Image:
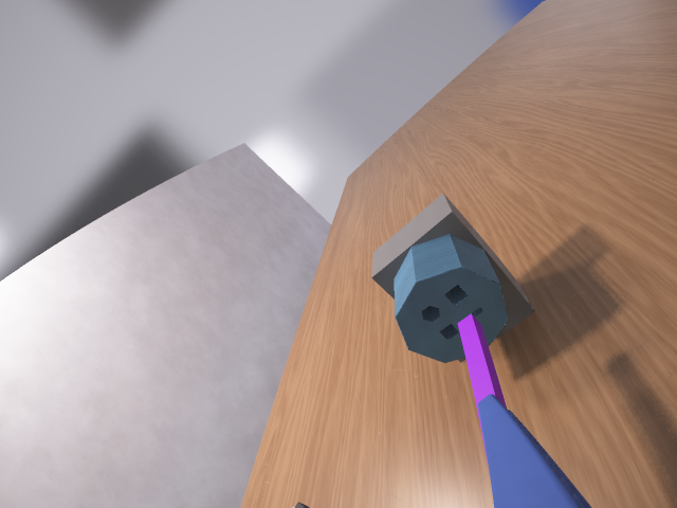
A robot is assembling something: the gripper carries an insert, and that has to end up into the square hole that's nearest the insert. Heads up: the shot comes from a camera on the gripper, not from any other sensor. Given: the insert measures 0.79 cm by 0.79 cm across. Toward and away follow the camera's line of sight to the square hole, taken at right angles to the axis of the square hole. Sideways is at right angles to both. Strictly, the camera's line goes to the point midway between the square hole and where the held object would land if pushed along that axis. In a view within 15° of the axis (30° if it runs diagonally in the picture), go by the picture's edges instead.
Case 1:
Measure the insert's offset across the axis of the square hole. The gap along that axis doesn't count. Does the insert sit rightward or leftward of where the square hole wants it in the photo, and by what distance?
Rightward, 2.3 mm
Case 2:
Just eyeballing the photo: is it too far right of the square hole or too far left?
It's too far right.
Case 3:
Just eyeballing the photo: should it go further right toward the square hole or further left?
It should go further left.
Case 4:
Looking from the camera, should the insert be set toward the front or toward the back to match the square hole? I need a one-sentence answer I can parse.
It should be set toward the front.
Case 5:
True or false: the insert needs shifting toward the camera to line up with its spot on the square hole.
True
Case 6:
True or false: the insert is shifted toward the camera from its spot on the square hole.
False
